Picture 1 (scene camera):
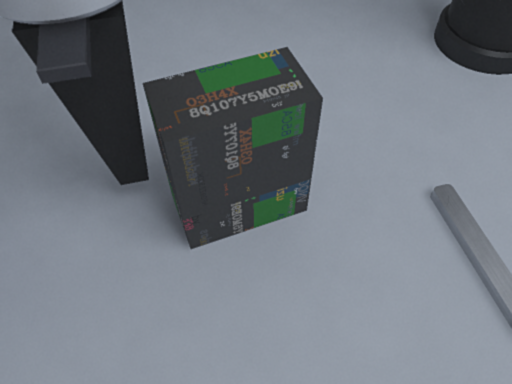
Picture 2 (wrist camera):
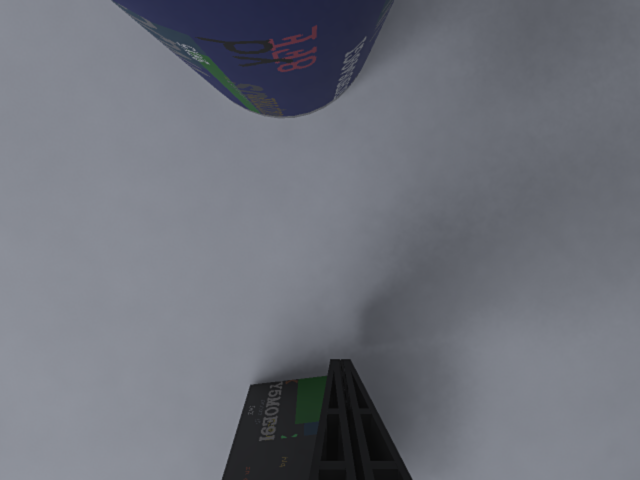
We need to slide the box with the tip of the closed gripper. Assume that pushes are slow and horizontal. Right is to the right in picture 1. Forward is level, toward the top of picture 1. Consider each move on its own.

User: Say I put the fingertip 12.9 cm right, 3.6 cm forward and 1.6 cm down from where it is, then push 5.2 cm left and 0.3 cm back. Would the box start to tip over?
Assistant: No

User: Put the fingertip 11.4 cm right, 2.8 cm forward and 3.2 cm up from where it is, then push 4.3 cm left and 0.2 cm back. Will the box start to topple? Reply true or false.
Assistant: false
